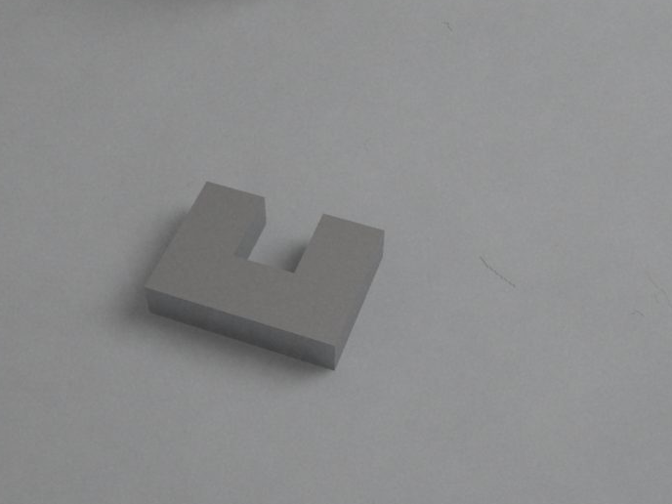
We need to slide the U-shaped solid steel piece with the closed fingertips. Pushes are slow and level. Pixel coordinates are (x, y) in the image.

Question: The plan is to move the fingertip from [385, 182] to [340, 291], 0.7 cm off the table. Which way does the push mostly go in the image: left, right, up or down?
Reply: down

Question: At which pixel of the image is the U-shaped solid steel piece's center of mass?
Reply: [264, 276]

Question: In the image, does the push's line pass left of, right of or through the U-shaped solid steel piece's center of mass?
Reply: Right of it

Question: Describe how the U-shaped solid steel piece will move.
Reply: It slides, and turns clockwise by about 35° (seen from above).
